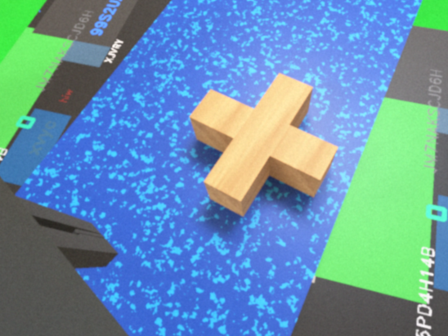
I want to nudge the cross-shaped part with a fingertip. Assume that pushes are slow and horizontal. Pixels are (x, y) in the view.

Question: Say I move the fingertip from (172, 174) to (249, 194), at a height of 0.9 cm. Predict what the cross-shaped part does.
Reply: It slides, and turns counterclockwise by about 30° (seen from above).
